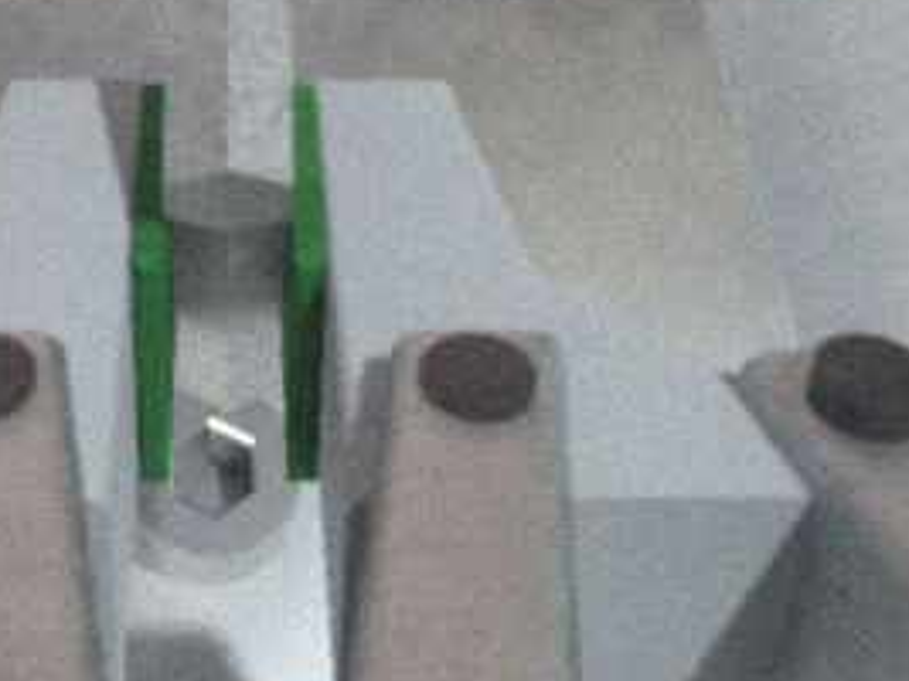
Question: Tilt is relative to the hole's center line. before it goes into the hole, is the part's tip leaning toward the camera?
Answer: no

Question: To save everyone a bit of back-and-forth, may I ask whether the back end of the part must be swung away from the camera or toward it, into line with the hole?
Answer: Away

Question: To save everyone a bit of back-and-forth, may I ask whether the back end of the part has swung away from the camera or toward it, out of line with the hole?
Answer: Toward

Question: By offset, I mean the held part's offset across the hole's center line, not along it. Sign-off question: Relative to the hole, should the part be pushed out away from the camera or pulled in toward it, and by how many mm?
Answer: Out away from the camera, 4.4 mm

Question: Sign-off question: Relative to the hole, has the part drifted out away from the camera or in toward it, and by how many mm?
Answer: In toward the camera, 4.4 mm

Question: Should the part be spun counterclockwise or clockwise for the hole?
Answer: Counterclockwise

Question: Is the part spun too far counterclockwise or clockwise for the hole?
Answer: Clockwise

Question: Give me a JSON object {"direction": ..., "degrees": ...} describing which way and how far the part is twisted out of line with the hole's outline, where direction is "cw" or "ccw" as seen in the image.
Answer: {"direction": "cw", "degrees": 4}

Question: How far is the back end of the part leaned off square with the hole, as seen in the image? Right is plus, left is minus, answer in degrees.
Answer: -2°

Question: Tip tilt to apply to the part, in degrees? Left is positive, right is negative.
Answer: +2°
